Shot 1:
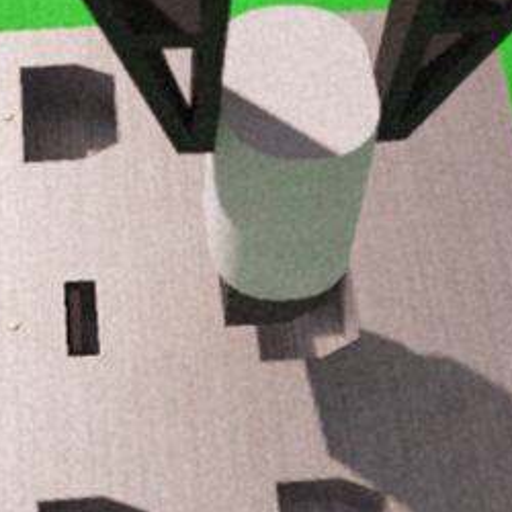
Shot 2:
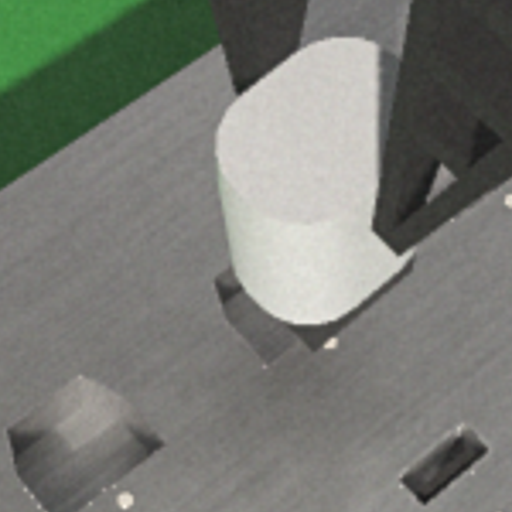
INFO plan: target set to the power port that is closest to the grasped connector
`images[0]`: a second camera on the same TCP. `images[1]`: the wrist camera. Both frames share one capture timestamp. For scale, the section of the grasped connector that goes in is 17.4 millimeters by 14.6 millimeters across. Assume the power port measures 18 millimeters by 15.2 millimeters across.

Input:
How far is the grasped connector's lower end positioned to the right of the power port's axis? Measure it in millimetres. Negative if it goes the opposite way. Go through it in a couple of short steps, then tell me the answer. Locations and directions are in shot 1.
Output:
Tip at [269, 271], power port at [304, 302]
Gap along the axis ≈ 14.1 mm
Pushed straight in, it lands at [261, 311]
Its miss has a component of 39.5 px to the left
Scale that way ≈ 6.66 px/mm
Offset = 39.5 / 6.66 = 5.9 mm
Answer: -5.9
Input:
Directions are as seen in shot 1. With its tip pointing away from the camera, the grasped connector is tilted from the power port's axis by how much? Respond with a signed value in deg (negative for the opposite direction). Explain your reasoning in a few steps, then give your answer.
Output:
If it were straight, the grasped connector would be seen about 26° from end-on
It's seen about 33° from end-on
Its back end leans 33 - 26 = 7° further from the camera, so its tip points nearer to the camera
Answer: -7
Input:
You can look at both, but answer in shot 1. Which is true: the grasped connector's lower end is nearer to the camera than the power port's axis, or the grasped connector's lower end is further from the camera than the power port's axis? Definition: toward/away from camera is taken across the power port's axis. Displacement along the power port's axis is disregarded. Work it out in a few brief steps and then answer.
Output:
Shot 1: tip at [269, 271], power port at [304, 302]
Shot 2: tip at [326, 274], power port at [280, 290]
Let g be the gap along the axis, d the offset away from shot 1's camera, and s the offset to the right in shot 1
s ≈ -5.9 mm
In shot 1 it looks 2.9 mm out along the axis: 0.42 g + 0.91 d + 0.03 s = 2.9
In shot 2 it looks 3.1 mm out along the axis: 0.45 g - 0.45 d + 0.77 s = 3.1
Solving: g = 13.9 mm, d = -3.0 mm
Answer: nearer
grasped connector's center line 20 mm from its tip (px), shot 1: [280, 186]
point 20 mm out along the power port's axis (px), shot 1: [319, 243]
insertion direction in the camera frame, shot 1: [-0.02, 0.45, 0.89]
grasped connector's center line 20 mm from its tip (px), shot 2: [325, 210]
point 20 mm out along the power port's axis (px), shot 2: [291, 222]
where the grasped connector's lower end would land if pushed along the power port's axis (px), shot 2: [316, 319]
